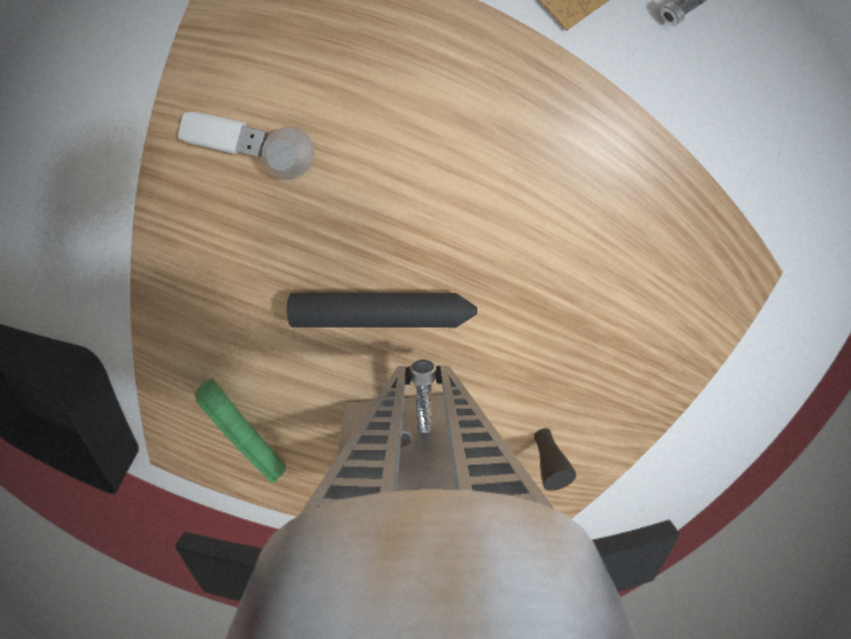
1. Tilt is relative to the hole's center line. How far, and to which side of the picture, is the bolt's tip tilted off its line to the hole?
3° to the left
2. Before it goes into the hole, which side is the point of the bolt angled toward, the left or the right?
It's angled toward the left.
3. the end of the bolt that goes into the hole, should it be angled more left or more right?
right
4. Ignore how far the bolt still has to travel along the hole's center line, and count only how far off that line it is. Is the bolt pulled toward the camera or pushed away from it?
pushed
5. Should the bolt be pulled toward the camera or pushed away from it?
pulled
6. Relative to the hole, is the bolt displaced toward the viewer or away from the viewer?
Away from the viewer
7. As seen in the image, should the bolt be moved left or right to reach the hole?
Left
